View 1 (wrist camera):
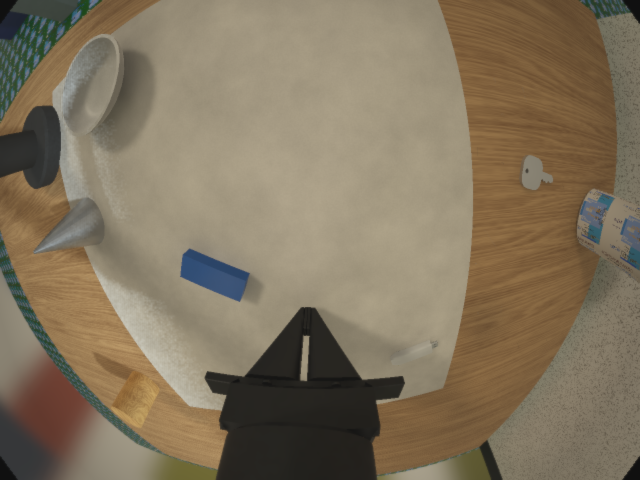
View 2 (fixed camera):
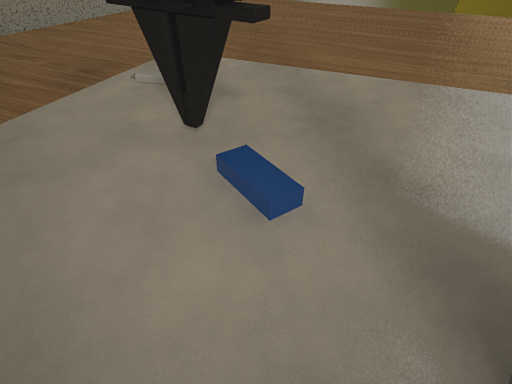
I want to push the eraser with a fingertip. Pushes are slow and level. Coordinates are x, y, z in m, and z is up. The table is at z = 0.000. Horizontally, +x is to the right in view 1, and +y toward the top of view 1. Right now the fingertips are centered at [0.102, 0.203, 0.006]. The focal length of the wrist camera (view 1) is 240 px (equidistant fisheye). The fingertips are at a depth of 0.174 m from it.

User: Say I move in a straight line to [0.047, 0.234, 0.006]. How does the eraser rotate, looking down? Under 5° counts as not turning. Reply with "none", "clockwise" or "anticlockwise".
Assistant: anticlockwise

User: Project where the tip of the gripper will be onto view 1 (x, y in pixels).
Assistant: [231, 273]

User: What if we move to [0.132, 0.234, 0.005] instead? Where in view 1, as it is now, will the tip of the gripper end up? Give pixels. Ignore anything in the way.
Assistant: [351, 274]

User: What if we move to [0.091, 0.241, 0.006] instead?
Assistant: [291, 266]

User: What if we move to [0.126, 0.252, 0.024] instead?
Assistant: [346, 265]
